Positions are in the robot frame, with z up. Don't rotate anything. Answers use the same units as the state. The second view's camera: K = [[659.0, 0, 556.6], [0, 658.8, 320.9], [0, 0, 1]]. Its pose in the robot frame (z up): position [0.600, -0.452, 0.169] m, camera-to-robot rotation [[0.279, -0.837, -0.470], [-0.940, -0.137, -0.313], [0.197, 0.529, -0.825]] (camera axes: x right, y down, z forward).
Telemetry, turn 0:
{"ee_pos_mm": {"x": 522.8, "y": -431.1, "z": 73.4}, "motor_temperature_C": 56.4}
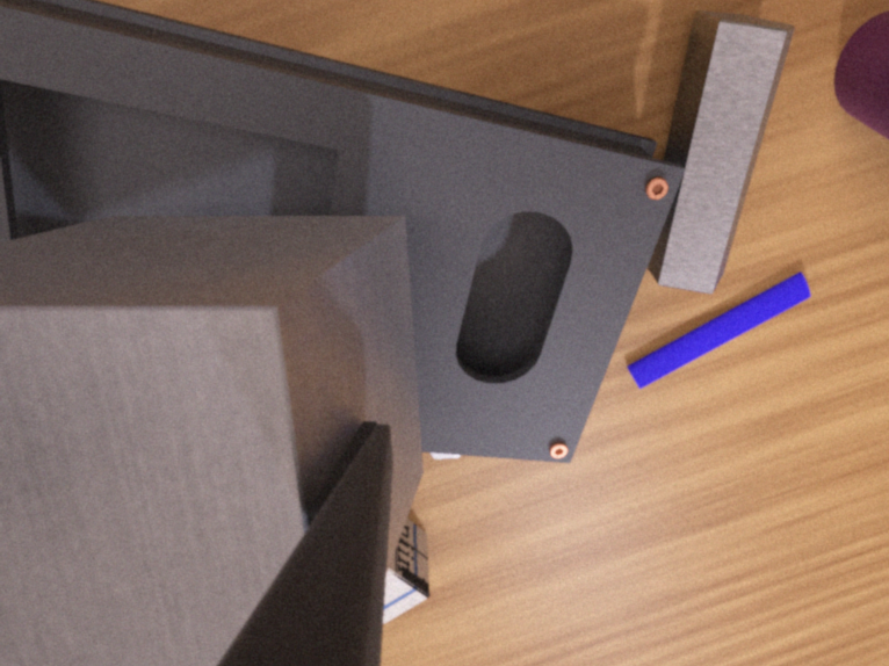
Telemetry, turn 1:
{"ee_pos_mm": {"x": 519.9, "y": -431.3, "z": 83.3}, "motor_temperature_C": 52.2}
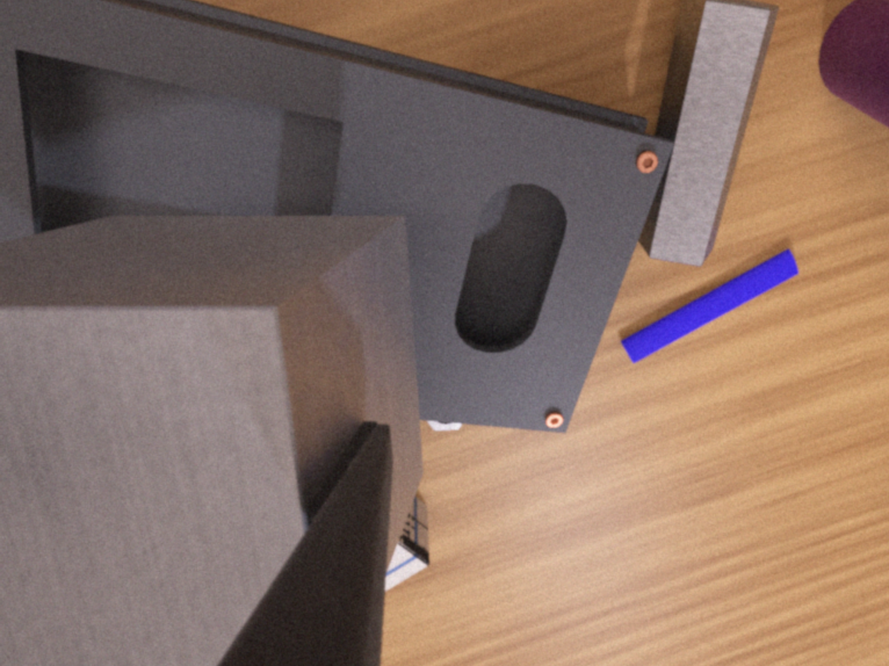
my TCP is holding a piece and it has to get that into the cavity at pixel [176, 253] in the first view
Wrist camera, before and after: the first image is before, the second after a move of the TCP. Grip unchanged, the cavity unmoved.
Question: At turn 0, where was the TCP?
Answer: {"x": 522.8, "y": -431.1, "z": 73.4}

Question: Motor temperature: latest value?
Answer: 52.2 C
